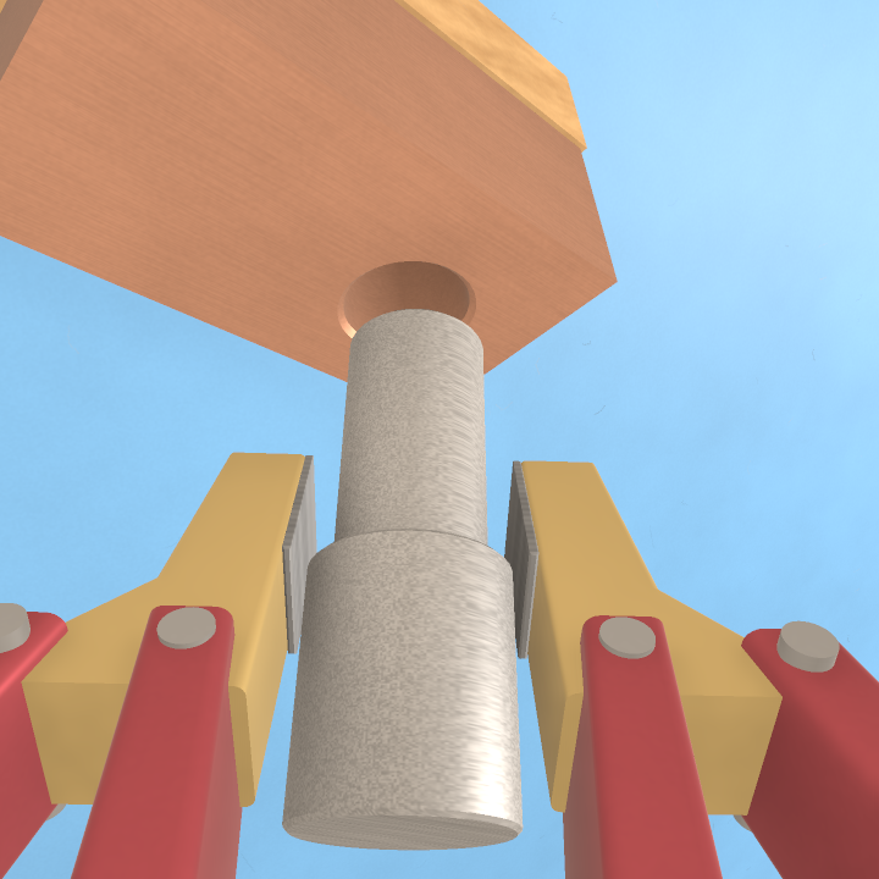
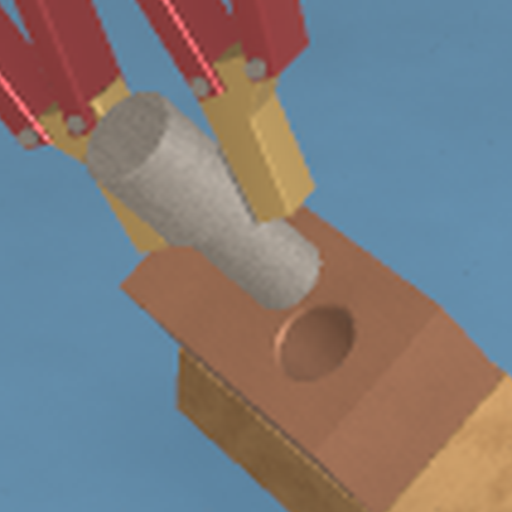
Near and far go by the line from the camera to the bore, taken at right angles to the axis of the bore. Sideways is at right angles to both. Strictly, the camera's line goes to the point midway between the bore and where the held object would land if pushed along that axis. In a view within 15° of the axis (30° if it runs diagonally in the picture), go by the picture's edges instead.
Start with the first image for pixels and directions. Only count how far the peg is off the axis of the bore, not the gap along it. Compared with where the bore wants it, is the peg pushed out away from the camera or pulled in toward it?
Pulled in

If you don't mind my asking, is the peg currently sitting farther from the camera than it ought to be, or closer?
closer

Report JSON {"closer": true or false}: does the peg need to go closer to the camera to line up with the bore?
{"closer": false}

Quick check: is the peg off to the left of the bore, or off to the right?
It's off to the right.

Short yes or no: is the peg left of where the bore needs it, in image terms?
No

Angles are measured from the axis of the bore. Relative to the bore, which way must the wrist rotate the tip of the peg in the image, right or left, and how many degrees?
Left, 6.1 degrees

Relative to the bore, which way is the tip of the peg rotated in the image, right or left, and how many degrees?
Right, 6.1 degrees

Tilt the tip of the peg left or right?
Left
